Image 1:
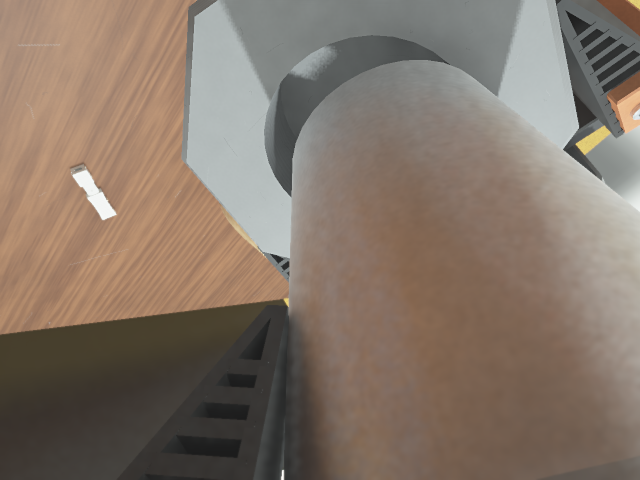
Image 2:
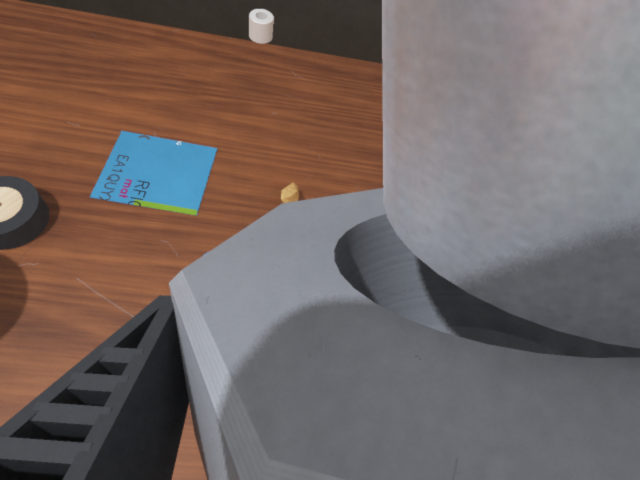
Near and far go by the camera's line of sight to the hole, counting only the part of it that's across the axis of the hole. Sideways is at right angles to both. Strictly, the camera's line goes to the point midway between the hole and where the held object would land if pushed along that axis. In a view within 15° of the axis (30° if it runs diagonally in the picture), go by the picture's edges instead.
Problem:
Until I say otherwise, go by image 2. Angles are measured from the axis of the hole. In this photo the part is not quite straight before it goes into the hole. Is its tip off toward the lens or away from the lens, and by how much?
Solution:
Away from the lens, 11°
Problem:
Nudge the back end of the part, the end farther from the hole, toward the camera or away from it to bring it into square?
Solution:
Away from it
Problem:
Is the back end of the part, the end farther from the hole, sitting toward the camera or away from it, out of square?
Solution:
Toward the camera
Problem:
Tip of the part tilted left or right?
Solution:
Left
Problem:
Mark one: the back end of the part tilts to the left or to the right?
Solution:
right
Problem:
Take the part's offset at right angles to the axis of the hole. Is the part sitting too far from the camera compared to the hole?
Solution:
No
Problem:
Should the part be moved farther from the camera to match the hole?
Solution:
Yes
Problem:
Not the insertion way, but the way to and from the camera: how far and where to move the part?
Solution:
1.1 mm farther from the camera
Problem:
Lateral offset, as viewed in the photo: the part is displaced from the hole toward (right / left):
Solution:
Right
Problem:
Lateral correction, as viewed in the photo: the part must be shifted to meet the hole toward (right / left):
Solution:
Left
